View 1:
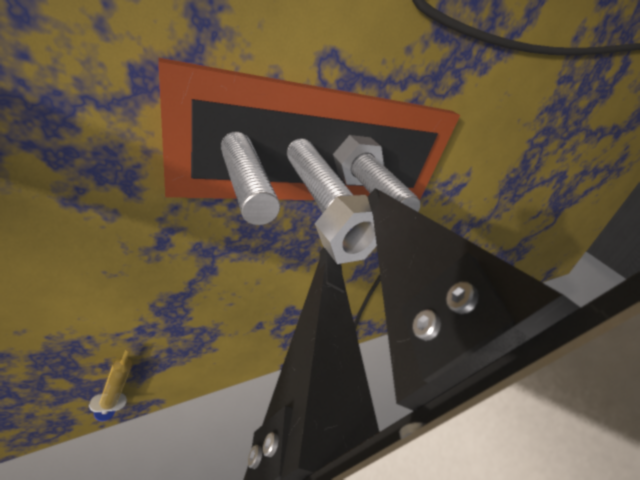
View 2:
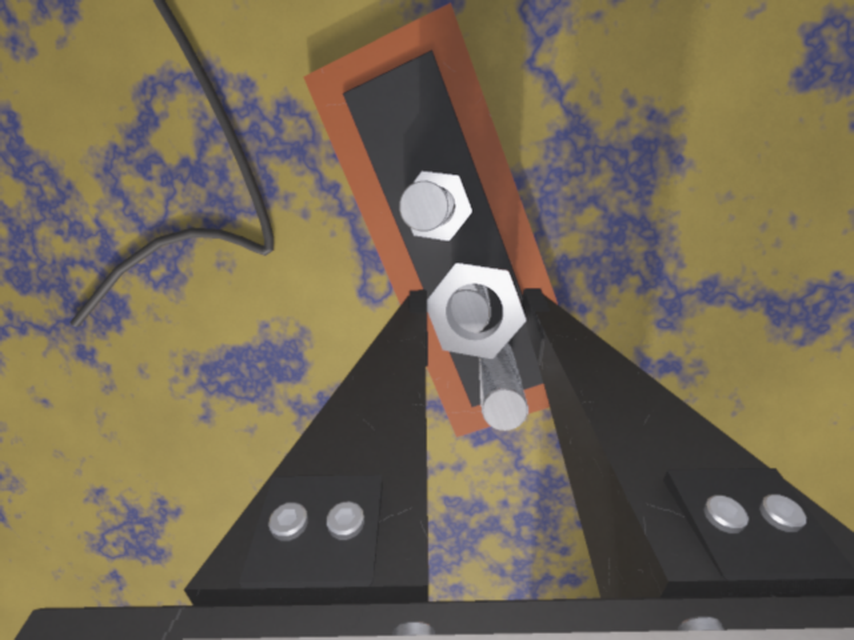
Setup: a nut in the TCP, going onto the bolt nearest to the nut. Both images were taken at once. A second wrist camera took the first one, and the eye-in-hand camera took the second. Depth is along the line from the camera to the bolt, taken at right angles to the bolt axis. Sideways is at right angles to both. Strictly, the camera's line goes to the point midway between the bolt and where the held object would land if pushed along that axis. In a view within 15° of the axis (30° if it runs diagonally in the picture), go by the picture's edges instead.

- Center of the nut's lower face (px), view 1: (343, 220)
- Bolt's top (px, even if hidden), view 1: (342, 210)
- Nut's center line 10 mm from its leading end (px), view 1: (355, 233)
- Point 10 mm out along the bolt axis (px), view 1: (351, 223)
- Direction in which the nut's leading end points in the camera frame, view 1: [-0.46, -0.58, 0.67]
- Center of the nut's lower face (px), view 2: (477, 306)
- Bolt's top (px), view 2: (466, 312)
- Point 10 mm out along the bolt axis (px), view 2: (465, 320)
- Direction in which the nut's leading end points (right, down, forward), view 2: [0.17, -0.14, 0.98]
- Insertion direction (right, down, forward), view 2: [0.09, -0.24, 0.97]
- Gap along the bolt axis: 2 mm
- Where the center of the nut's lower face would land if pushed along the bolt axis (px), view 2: (477, 305)
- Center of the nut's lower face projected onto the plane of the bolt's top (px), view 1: (341, 218)
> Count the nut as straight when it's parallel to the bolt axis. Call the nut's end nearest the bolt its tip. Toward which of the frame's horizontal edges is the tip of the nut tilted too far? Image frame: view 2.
Toward the bottom edge
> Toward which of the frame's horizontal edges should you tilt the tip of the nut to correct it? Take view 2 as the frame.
Toward the top edge
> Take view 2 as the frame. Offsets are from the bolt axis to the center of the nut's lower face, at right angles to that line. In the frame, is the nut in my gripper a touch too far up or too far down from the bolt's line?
up
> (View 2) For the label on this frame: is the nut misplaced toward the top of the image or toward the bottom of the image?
Top
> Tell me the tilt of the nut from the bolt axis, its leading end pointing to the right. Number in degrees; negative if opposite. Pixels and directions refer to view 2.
4
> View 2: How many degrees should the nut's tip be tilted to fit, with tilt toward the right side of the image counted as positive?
-4°
